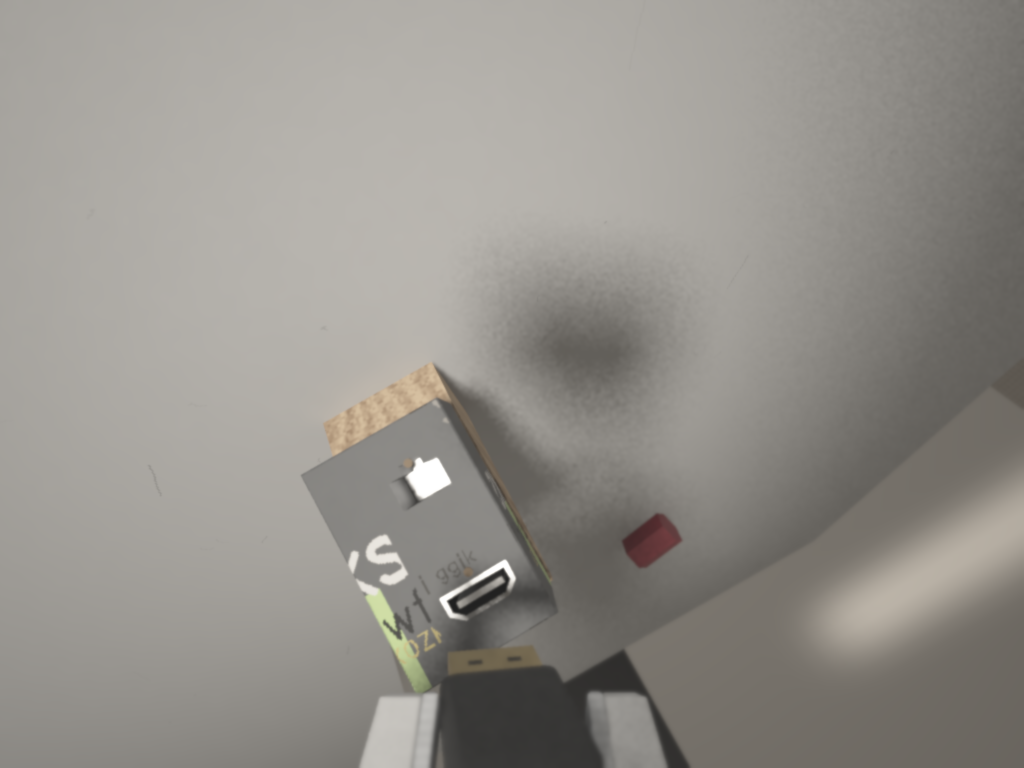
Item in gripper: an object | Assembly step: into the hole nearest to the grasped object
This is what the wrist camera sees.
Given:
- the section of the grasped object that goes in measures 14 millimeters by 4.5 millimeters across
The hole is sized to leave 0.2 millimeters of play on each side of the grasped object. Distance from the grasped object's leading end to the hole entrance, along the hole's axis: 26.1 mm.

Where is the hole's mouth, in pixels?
(480, 593)
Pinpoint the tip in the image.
(490, 661)
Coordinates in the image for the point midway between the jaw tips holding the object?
(513, 703)
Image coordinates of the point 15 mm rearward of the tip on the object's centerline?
(507, 716)
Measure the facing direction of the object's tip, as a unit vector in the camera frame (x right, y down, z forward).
[-0.19, 0.04, 0.98]
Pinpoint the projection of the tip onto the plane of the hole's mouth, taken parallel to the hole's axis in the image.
(495, 607)
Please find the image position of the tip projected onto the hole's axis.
(470, 643)
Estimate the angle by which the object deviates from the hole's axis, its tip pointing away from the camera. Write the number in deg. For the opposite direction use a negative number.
-1
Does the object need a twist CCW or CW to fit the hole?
It needs a 30° twist CCW.
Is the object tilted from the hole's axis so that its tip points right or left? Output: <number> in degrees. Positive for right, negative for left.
-11
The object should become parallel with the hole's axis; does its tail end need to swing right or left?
left
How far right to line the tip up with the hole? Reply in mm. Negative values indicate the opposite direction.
-3.7
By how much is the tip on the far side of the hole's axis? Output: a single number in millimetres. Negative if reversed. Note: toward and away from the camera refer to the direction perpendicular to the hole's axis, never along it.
2.4
